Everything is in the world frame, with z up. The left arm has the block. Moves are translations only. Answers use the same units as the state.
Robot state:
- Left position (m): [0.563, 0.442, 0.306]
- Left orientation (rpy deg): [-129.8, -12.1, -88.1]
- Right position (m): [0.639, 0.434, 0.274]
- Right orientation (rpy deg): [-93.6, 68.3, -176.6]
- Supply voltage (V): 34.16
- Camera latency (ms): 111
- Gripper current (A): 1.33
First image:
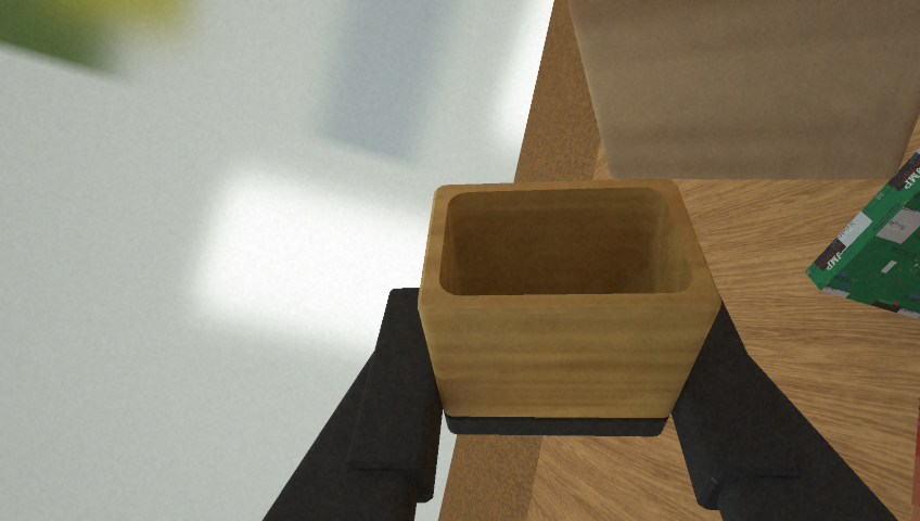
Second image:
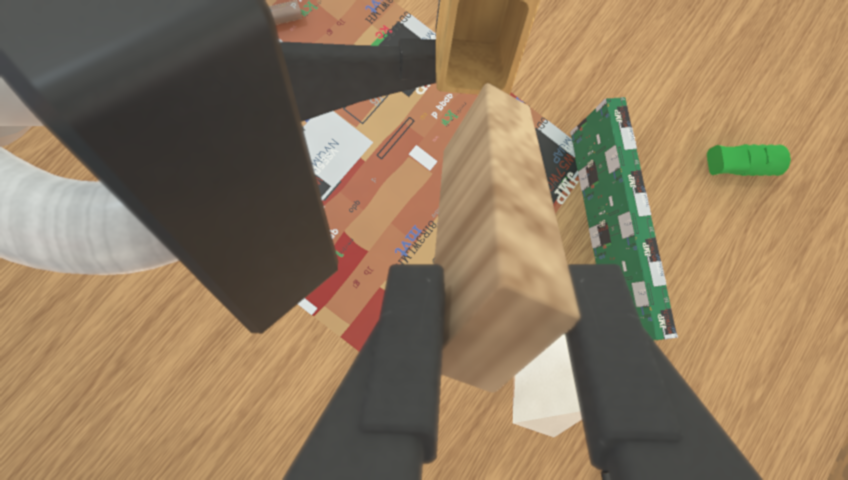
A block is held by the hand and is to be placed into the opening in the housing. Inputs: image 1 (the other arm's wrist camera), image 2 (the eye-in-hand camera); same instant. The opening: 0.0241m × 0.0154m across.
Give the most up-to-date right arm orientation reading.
[-93.6, 68.3, -176.6]
